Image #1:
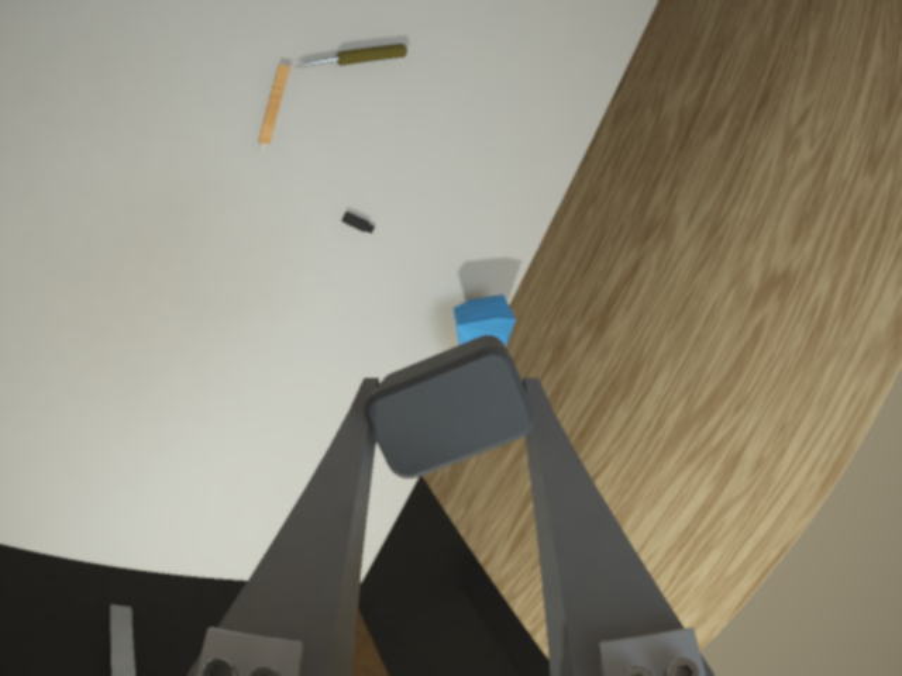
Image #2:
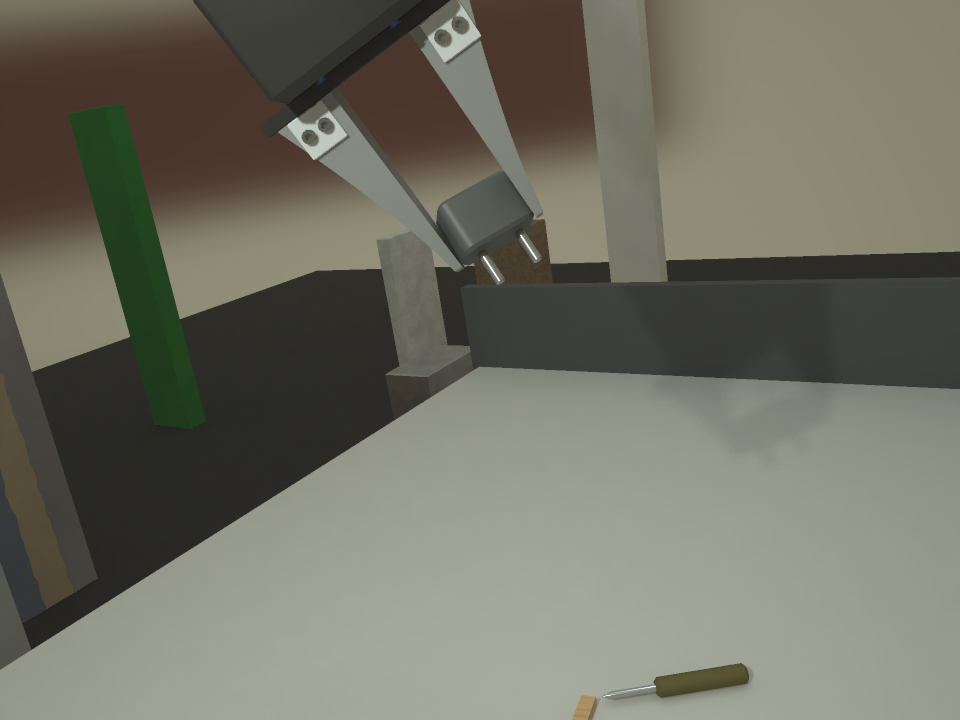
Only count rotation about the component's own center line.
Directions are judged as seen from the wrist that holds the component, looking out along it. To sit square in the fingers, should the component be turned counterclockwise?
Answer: no
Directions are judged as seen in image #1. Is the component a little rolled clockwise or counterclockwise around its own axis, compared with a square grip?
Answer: counterclockwise
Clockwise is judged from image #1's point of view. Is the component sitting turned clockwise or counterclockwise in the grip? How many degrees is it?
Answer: 23° counterclockwise
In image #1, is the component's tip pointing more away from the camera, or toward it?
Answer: away
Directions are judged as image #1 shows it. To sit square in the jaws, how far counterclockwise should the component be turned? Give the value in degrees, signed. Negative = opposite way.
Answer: -23
